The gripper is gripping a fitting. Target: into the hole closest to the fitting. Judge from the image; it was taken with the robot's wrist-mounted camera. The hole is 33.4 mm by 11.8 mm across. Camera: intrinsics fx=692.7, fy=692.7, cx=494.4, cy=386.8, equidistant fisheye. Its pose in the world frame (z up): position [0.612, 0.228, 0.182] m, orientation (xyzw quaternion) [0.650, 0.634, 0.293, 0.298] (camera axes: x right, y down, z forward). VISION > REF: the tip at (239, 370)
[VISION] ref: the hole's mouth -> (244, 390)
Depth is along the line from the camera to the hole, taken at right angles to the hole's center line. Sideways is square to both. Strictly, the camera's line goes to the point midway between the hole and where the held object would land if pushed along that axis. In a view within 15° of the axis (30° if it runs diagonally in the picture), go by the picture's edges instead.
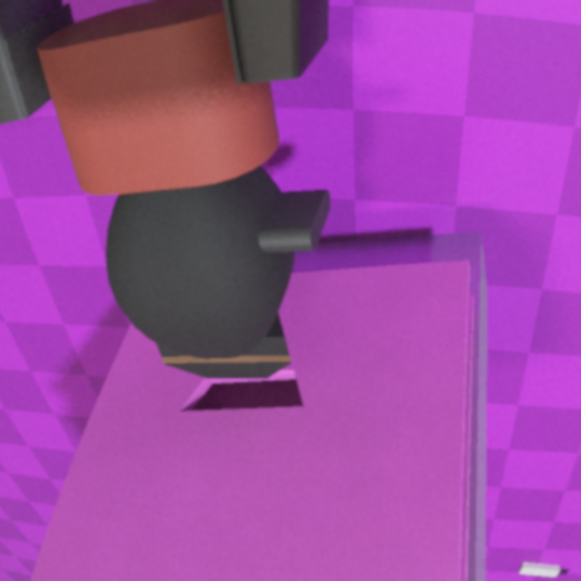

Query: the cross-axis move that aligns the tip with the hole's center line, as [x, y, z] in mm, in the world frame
[0.0, 0.9, 3.5]

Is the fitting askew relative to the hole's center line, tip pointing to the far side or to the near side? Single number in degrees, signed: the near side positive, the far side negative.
+2

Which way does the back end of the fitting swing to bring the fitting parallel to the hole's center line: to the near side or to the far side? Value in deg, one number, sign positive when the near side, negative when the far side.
+2
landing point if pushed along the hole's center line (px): (244, 379)
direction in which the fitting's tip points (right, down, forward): [0.00, 0.71, 0.71]

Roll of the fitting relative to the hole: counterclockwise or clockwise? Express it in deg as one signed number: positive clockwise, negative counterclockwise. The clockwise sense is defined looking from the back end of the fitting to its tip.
0

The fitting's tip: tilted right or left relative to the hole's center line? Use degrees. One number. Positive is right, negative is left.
-6
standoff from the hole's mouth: 3.5 mm
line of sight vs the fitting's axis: 50 degrees

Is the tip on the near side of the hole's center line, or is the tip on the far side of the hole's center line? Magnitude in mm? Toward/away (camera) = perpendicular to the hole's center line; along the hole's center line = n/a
3.4 mm to the far side

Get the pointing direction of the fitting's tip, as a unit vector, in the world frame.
[1.00, -0.02, 0.08]
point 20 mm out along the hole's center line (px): (216, 332)

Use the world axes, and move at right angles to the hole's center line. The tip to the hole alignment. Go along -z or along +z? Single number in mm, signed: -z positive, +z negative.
-3.5

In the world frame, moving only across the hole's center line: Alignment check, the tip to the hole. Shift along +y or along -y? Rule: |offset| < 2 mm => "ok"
ok
